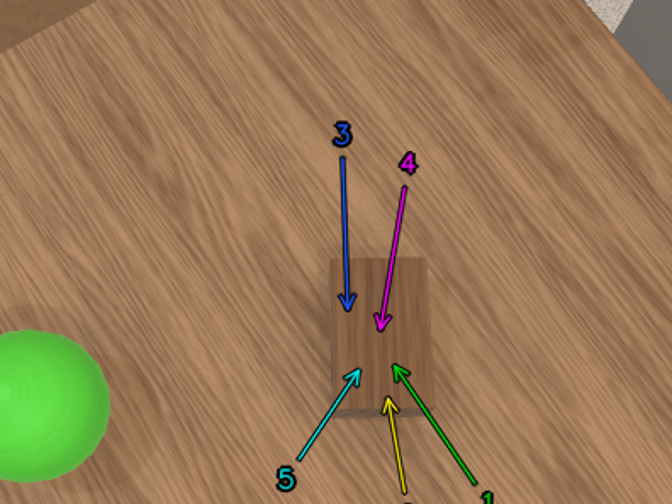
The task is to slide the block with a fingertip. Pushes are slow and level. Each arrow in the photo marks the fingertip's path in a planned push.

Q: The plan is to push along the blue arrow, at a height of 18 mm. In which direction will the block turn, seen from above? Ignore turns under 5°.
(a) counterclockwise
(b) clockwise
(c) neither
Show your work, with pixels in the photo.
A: The push goes from (342, 158) to (347, 309).
In the photo, it goes mostly down.
The center of mass is at (378, 338). Projected to the push's height, it's at (380, 334).
The push's line passes left of the center of mass.
Pushing down, left of the center of mass, turns it counterclockwise.
Answer: a
